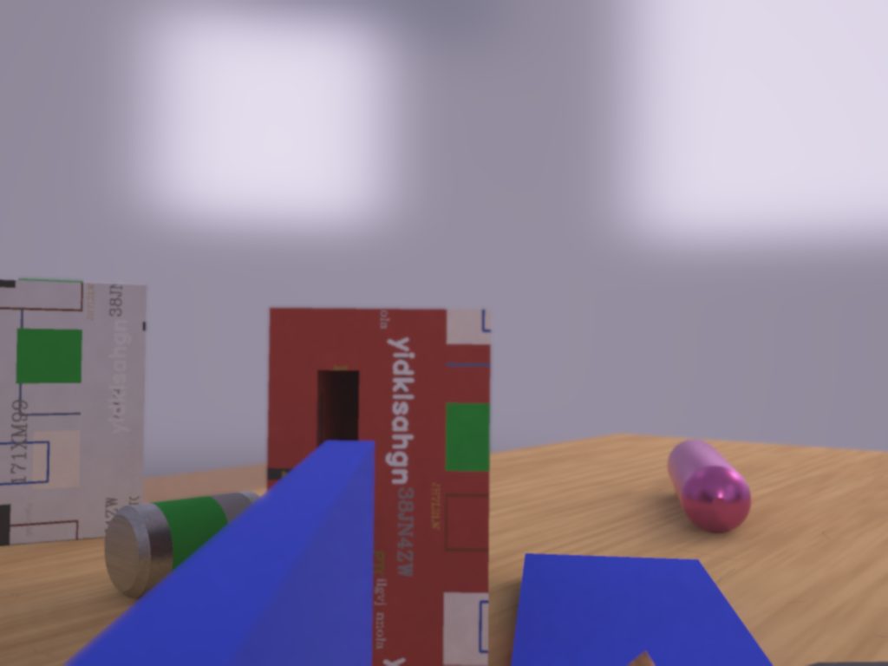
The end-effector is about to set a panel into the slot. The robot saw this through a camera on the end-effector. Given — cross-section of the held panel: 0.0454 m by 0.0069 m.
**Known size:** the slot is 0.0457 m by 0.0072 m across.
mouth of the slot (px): (336, 504)
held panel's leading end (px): (348, 599)
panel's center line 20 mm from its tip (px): (332, 644)
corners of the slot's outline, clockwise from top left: (317, 369), (359, 370), (355, 639), (313, 638)
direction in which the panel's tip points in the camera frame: [-0.01, 0.02, 1.00]
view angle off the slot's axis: 12°
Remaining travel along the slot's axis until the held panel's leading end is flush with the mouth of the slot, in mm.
Can't tell exactly when looking along the axis: about 10 to 27 mm. A side view would help.
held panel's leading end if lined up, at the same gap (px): (313, 533)
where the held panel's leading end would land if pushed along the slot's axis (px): (366, 559)
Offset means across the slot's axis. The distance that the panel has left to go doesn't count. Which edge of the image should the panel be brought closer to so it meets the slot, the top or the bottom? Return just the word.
top
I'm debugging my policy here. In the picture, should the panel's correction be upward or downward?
Upward
